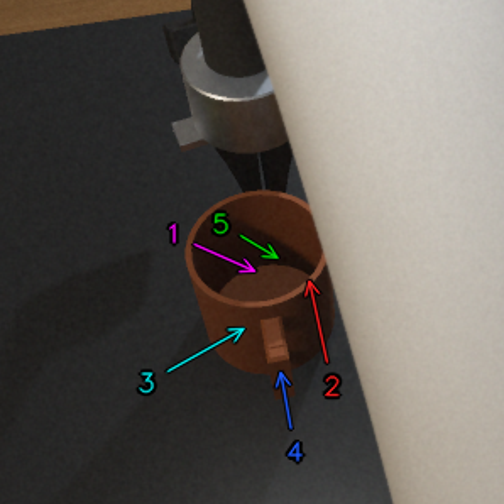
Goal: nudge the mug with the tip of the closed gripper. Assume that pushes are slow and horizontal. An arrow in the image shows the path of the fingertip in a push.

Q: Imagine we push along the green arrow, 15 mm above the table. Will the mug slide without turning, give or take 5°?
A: No
